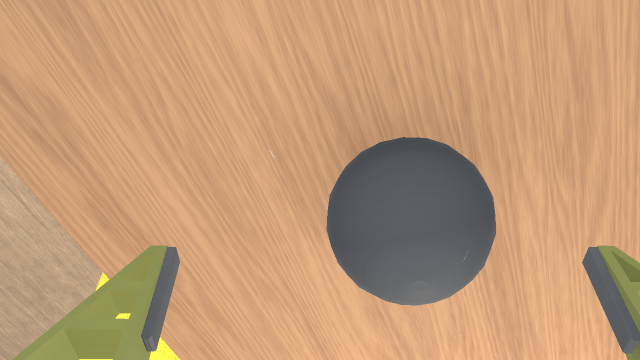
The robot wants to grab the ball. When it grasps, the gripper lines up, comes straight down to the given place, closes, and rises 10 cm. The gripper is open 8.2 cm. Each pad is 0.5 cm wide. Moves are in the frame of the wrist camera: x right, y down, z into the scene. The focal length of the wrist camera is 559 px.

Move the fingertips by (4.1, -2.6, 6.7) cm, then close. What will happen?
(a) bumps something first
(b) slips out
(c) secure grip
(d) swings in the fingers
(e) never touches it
e
